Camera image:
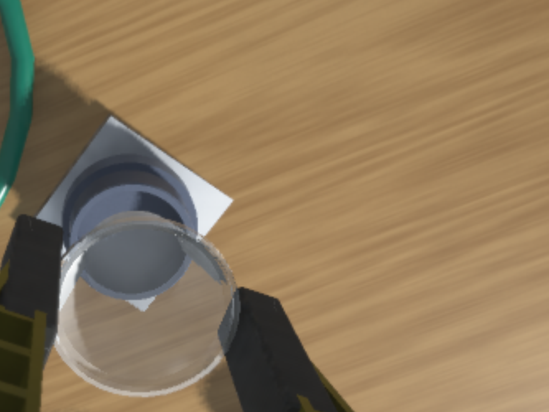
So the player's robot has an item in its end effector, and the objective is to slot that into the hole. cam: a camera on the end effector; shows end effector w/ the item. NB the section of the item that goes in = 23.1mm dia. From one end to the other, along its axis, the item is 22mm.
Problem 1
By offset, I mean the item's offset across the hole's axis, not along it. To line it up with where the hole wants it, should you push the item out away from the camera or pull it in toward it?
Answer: Push out
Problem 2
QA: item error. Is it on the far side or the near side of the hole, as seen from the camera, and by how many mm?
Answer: Near side, 5 mm
